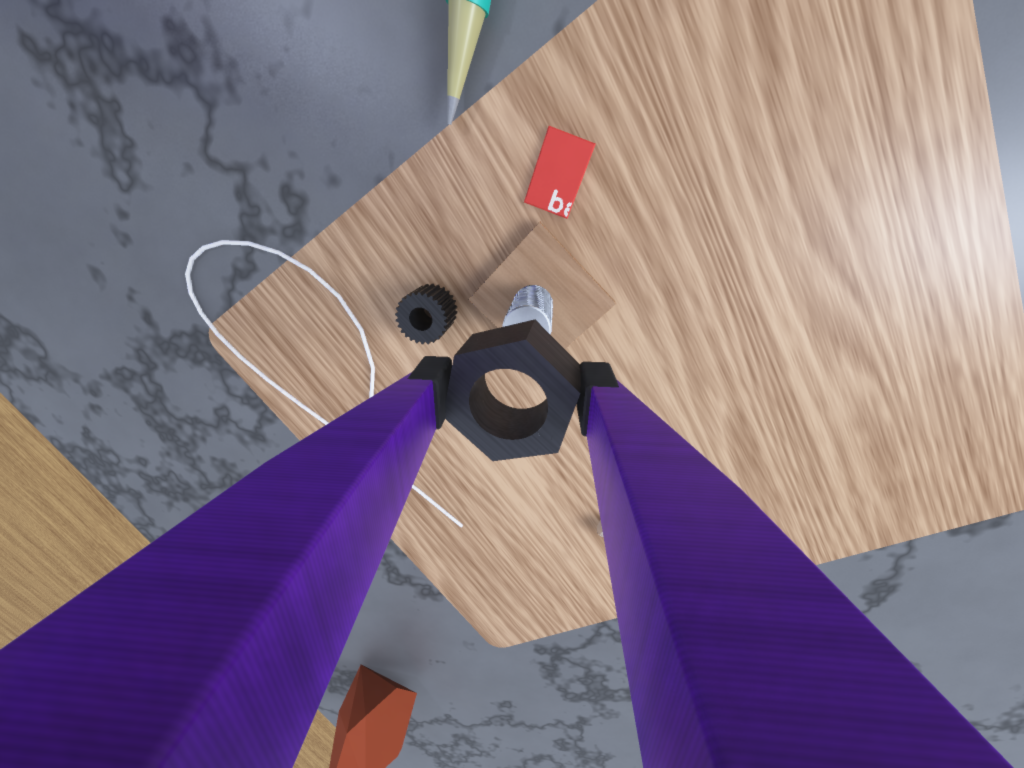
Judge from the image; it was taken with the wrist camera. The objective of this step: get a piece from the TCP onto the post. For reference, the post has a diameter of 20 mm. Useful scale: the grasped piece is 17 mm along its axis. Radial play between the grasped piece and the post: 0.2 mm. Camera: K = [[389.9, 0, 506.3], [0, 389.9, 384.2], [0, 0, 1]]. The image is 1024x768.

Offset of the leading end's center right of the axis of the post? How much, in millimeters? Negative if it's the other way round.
1.6
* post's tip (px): [526, 329]
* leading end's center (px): [518, 377]
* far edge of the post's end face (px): [521, 350]
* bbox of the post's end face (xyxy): [503, 307, 549, 351]
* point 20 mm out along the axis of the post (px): [521, 346]
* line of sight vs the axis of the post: 18 degrees
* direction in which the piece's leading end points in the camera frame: [0.19, -0.43, 0.88]
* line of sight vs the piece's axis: 27 degrees
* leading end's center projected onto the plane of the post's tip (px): [530, 331]
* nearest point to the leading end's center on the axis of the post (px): [513, 376]
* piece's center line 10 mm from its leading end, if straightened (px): [515, 393]
